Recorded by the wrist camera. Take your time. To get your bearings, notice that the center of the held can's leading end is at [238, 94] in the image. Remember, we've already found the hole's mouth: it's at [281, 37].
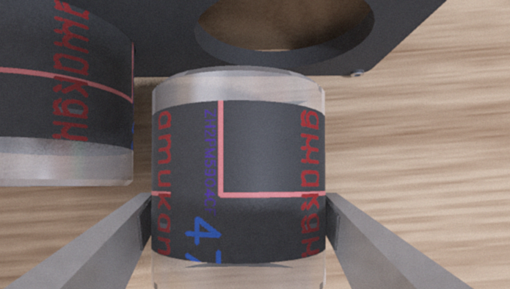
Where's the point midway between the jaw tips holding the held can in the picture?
[238, 206]

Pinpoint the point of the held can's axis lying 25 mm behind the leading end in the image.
[238, 164]

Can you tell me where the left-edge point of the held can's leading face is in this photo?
[162, 96]

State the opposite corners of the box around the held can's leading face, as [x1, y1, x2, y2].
[158, 66, 318, 112]

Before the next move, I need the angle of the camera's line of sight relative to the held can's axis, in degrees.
74

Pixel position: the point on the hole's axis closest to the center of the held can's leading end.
[281, 93]

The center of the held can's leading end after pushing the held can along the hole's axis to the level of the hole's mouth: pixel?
[238, 39]

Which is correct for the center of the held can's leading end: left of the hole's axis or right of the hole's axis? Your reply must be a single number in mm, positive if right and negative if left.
-15.3

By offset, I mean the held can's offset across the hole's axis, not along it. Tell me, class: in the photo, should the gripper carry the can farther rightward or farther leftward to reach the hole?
It should carry it farther rightward.

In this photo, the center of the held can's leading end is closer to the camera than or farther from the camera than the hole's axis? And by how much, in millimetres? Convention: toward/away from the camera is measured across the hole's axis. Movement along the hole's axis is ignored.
0.7 mm farther
